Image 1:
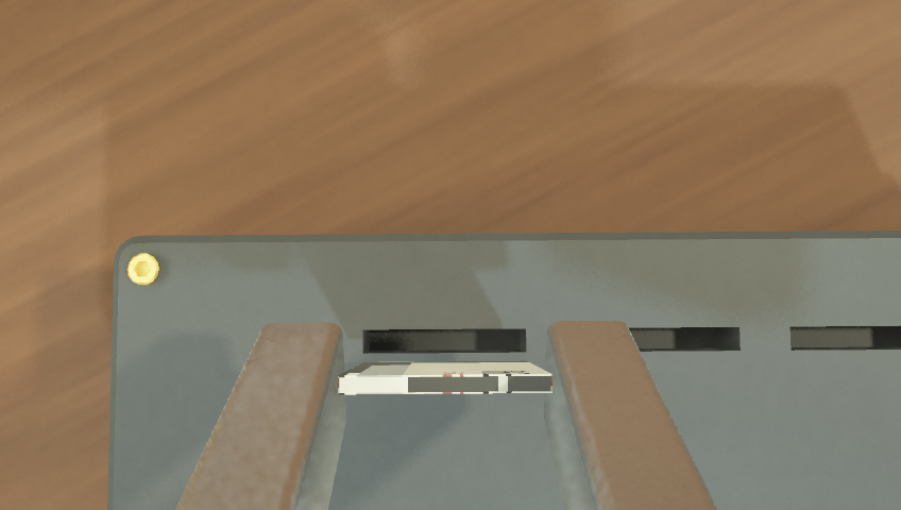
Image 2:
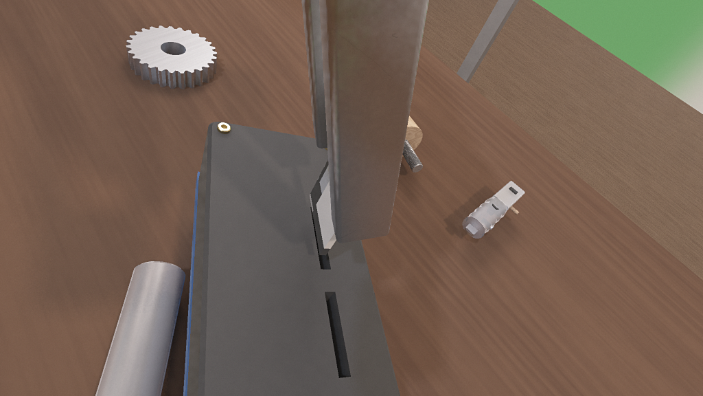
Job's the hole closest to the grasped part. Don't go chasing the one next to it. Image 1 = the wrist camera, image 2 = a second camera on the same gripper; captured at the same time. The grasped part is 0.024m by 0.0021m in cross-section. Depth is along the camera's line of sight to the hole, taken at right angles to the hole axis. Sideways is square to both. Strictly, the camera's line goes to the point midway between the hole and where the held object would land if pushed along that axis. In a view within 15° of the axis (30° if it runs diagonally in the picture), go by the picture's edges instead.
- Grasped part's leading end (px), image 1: (445, 368)
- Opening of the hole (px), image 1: (444, 341)
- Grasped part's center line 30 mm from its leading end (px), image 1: (445, 383)
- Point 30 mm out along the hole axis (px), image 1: (444, 346)
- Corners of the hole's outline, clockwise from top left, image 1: (362, 329), (526, 328), (526, 352), (362, 353)
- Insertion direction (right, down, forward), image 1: [-0.01, 0.09, 1.00]
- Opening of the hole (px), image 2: (320, 236)
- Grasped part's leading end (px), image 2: (317, 223)
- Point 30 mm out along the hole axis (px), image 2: (354, 181)
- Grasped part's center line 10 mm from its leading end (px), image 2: (327, 205)
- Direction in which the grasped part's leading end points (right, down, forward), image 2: [-0.40, 0.61, 0.68]
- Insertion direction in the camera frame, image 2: [-0.40, 0.61, 0.68]
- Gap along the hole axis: 7.6 mm
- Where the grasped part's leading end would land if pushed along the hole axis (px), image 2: (309, 236)
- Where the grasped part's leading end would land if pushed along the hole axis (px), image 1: (445, 365)
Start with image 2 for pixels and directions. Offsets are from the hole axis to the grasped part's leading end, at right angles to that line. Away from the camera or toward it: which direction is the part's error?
Toward the camera.
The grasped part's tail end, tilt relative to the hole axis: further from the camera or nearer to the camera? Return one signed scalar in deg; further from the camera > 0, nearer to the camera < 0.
0
